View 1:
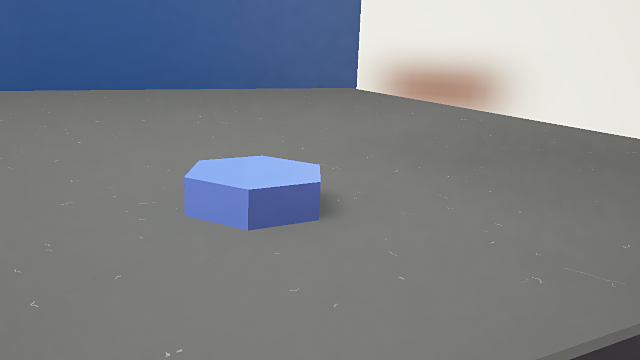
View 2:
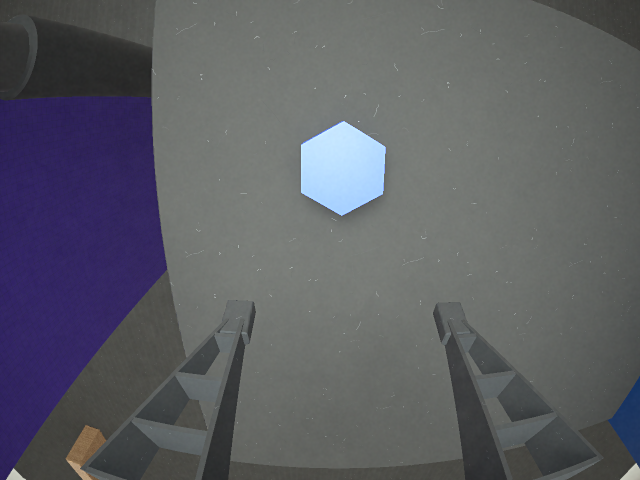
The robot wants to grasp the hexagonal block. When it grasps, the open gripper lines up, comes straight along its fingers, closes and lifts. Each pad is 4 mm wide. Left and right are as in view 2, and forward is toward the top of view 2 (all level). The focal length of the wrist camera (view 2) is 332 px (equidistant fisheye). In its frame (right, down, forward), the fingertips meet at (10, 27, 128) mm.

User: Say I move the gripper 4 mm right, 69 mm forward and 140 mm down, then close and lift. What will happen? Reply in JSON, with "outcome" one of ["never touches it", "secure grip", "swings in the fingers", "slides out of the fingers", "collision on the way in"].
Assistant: {"outcome": "slides out of the fingers"}
